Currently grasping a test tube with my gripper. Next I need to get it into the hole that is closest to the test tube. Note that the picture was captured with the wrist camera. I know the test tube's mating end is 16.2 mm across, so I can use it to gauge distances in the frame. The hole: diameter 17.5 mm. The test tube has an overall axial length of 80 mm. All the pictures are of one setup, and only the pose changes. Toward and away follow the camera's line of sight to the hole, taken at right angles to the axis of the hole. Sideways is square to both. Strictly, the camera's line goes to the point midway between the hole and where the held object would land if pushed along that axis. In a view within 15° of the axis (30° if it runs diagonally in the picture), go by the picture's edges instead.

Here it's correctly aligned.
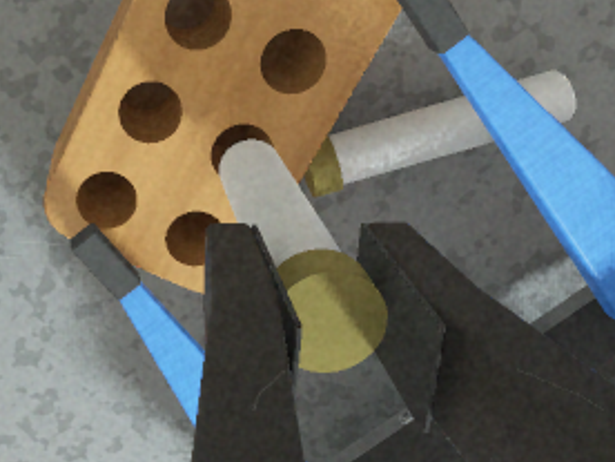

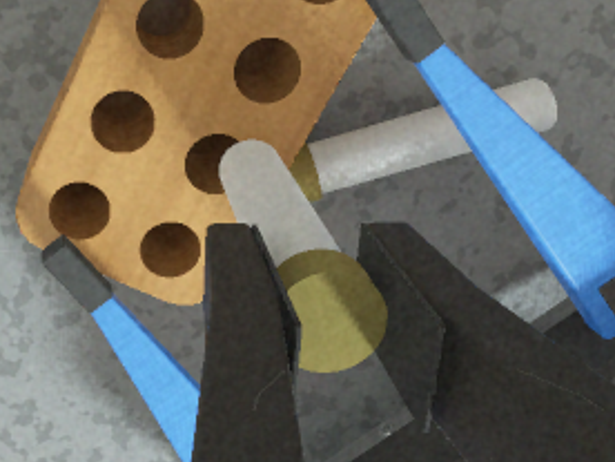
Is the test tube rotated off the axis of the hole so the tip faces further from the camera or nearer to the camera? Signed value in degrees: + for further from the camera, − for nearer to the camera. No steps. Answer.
0
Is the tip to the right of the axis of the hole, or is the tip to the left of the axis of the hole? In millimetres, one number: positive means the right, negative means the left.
7
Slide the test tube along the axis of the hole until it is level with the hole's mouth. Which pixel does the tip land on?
[244, 159]
